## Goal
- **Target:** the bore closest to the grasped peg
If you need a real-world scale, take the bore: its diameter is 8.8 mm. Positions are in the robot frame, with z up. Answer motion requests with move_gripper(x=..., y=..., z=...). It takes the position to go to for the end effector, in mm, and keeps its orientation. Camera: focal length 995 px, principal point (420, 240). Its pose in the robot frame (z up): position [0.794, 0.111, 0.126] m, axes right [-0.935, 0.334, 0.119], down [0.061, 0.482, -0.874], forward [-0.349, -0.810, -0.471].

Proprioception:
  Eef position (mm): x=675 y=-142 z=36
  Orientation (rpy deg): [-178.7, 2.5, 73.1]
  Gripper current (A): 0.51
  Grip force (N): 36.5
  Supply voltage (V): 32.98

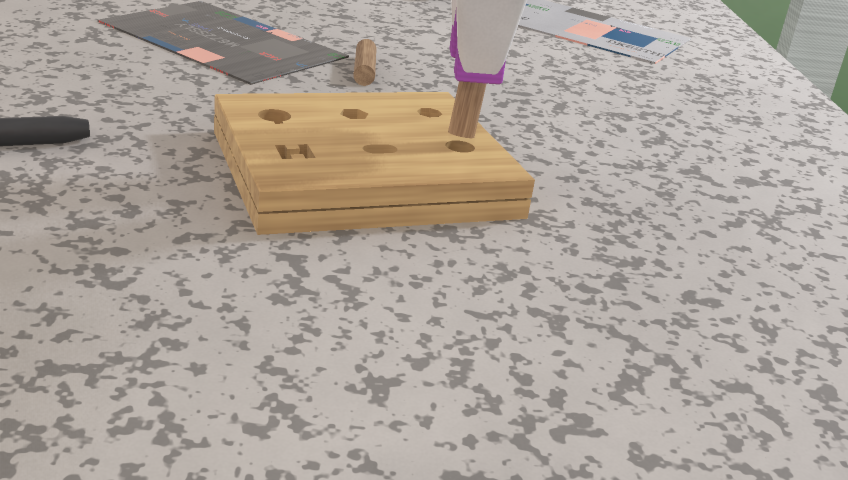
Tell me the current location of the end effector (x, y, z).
x=675 y=-142 z=36

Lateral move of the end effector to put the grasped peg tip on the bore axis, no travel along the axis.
move_gripper(x=675, y=-141, z=36)

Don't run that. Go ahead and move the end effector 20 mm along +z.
move_gripper(x=675, y=-142, z=56)
